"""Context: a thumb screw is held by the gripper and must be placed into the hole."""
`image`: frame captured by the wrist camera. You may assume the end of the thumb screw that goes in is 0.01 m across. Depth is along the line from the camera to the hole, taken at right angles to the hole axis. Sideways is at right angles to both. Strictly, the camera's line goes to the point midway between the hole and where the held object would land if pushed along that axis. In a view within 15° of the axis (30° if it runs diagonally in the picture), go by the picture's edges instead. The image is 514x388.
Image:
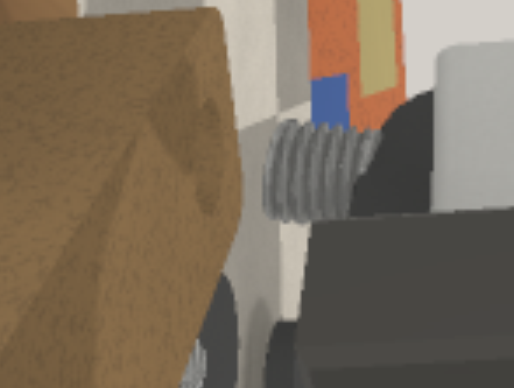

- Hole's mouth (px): (209, 155)
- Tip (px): (277, 168)
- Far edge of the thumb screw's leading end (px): (290, 167)
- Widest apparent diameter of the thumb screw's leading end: 103 px
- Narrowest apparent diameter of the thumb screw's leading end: 27 px
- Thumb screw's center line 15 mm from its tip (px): (419, 186)

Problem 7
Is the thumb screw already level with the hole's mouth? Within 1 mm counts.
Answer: No
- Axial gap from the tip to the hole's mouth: 7.2 mm
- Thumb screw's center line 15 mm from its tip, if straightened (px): (421, 158)
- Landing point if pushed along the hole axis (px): (208, 173)
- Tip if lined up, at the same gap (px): (277, 151)

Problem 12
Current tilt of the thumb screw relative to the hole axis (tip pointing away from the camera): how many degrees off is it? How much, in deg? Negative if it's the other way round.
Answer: +4

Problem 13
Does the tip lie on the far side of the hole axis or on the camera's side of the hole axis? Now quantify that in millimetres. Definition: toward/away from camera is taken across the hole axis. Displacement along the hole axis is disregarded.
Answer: Camera's side, 0.1 mm

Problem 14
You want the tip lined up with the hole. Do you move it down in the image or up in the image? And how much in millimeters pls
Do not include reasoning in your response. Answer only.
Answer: Up, 1.6 mm

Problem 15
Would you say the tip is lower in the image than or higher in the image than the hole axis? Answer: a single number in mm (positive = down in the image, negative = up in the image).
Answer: +1.6
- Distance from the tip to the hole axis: 1.6 mm
